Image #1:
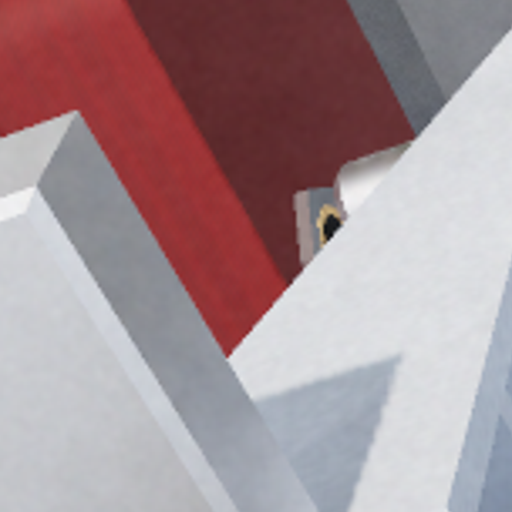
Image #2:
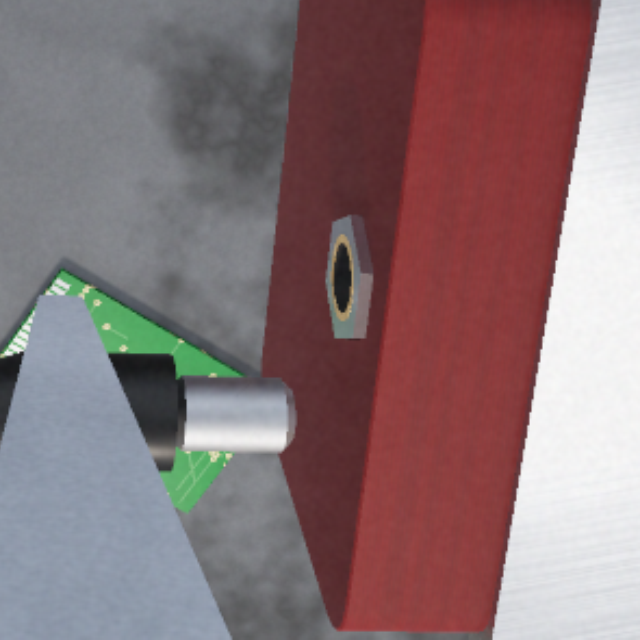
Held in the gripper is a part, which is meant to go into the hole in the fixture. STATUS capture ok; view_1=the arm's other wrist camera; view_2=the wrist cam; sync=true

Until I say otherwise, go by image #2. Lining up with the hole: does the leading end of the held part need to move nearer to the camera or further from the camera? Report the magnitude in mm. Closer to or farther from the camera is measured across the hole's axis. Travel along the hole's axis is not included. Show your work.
Image #2: leading end at x=290, y=415, hole at x=342, y=277
Image #1: leading end at x=347, y=207, hole at x=341, y=252
Let g be the gap along the axis, d the offset away from image #2's camera, and s the offset downward in image #2
s ≈ 16.1 mm
In image #2 it looks 6.0 mm out along the axis: 0.97 g + 0.26 d - 0.01 s = 6.0
In image #1 it looks -4.0 mm across the axis (down is positive): -0.84 d - 0.54 s = -4.0
Solving: g = 7.8 mm, d = -5.6 mm
So: 5.6 mm further
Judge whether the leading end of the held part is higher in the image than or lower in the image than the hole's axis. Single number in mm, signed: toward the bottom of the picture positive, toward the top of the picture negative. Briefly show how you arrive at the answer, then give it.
Leading end at x=290, y=415, hole at x=342, y=277
Gap along the axis ≈ 7.9 mm
Pushed straight in, it lands at x=357, y=416
Its miss has a component of 138.5 px toward the bottom of the picture
Scale that way ≈ 8.58 px/mm
Offset = 138.5 / 8.58 = 16.1 mm
So: +16.1
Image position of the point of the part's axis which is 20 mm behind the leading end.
x=118, y=411
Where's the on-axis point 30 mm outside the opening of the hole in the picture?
x=102, y=270
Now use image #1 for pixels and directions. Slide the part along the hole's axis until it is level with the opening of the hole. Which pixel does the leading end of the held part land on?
x=274, y=232
